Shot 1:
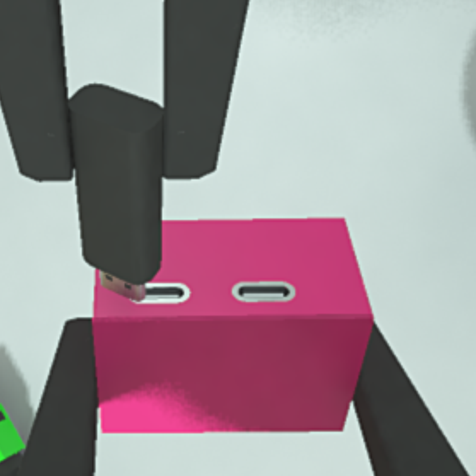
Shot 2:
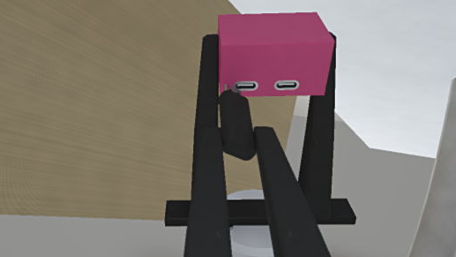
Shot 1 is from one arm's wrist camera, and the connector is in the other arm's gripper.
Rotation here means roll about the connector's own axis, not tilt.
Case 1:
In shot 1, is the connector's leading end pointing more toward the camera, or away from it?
Away

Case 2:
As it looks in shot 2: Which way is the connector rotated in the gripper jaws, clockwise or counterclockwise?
Clockwise

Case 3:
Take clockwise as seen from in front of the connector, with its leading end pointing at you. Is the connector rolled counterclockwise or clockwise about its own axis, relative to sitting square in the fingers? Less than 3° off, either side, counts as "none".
Counterclockwise
